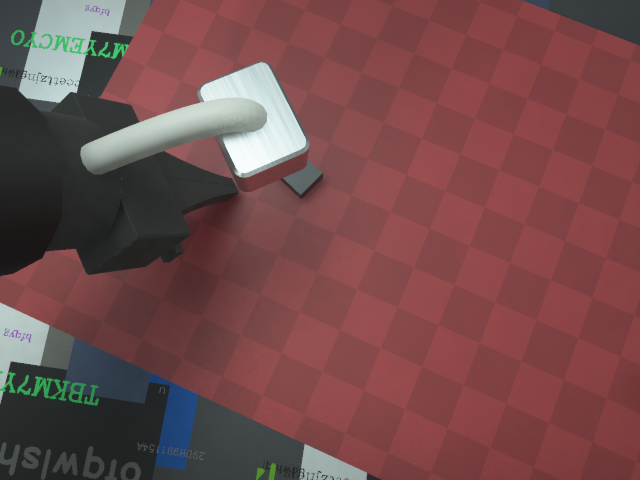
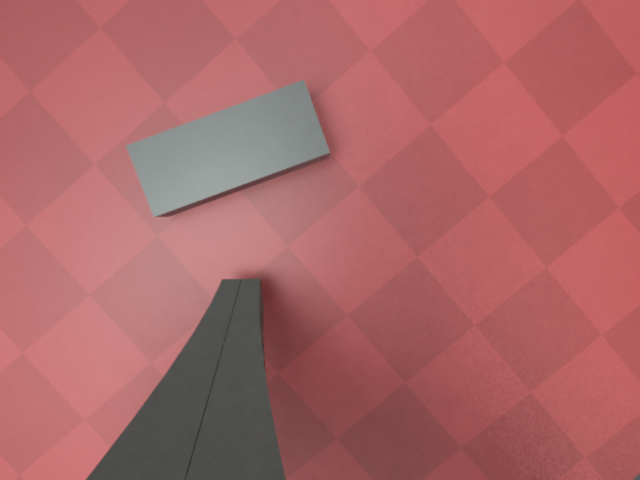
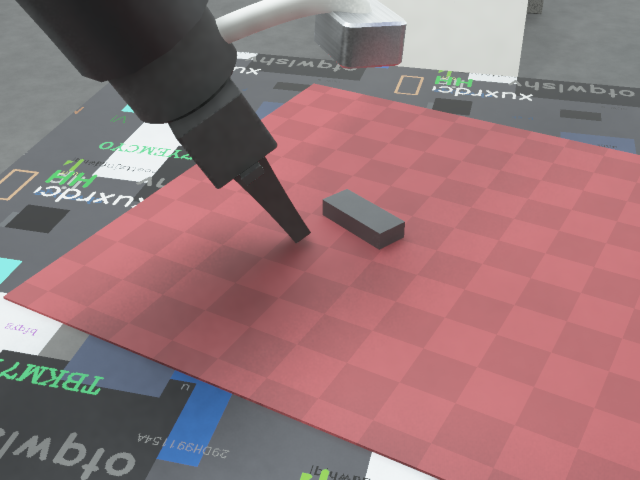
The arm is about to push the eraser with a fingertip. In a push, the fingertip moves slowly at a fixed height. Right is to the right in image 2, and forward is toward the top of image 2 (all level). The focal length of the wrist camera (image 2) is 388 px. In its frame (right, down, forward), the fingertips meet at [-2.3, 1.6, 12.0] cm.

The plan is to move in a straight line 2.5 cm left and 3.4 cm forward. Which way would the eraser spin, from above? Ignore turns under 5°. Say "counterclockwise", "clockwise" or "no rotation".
clockwise

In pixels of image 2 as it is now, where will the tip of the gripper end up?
[160, 181]

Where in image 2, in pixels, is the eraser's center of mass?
[232, 152]
